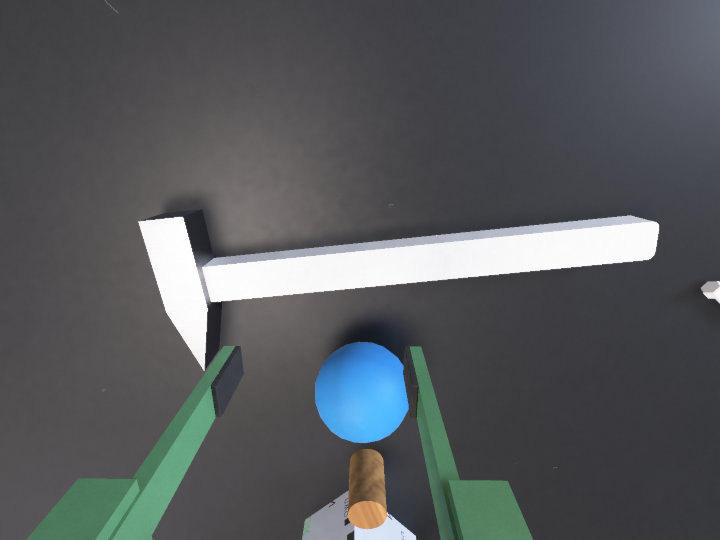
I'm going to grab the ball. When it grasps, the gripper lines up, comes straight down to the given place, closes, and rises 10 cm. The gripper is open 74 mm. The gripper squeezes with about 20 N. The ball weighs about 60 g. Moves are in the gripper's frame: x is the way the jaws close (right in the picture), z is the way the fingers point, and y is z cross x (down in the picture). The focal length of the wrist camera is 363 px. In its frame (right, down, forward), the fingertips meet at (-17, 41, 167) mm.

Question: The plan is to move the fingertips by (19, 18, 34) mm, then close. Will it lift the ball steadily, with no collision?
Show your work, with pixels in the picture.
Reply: Open fingertips: (298, 353) and (430, 353)
Their height above the table: 35 mm
Way in: clear.
The fingers overlap it by 12 mm from their tips.
They meet a corner or a slope.
That's too steep for friction to hold.
Answer: No
